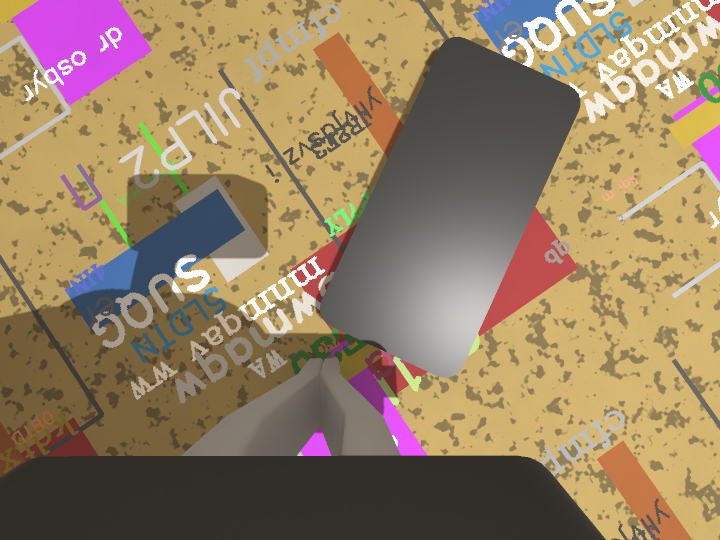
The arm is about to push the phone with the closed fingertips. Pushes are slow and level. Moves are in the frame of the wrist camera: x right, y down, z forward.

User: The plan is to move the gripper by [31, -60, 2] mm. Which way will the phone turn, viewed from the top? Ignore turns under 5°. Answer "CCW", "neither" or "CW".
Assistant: CW
